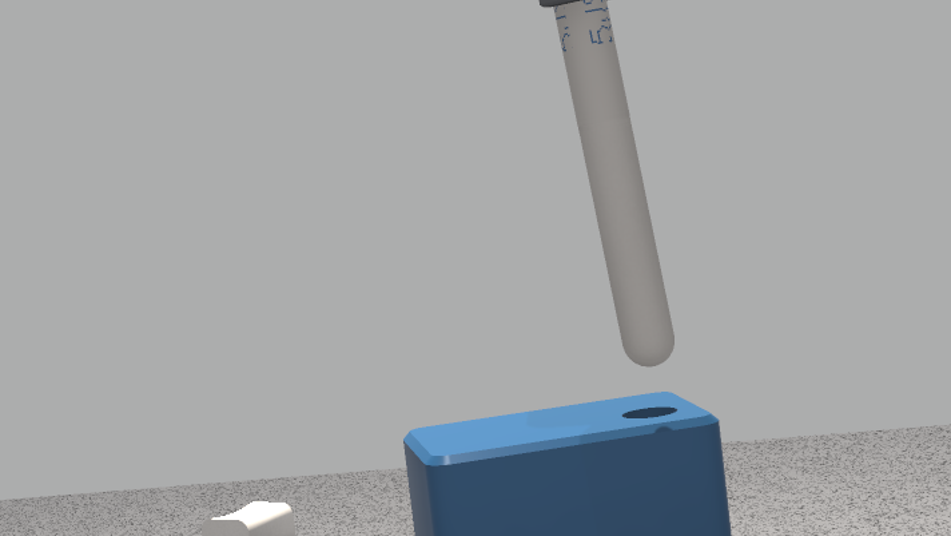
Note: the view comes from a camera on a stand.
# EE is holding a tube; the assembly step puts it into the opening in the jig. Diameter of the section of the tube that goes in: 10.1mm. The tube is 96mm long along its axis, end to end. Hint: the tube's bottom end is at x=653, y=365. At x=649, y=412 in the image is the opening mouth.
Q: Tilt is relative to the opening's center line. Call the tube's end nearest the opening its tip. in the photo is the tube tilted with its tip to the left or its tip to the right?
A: right
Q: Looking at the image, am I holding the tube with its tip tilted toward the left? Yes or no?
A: No
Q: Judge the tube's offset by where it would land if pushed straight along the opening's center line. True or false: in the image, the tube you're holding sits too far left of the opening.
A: False
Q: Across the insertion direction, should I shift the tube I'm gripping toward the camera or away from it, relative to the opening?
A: I should shift it away from the camera.
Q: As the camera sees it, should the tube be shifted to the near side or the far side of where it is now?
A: the far side
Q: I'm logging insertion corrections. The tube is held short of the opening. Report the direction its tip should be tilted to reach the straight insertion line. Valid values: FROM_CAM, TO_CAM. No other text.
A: FROM_CAM
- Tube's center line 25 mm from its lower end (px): x=627, y=238
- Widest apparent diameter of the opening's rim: 56 px
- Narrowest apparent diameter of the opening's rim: 10 px
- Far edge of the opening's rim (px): x=649, y=407
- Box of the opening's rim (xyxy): [622, 407, 677, 418]
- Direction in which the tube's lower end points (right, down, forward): [0.20, 0.98, 0.04]
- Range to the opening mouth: 42.3 cm
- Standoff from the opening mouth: 10.8 mm
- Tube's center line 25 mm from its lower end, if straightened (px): x=639, y=236
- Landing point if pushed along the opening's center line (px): x=659, y=421
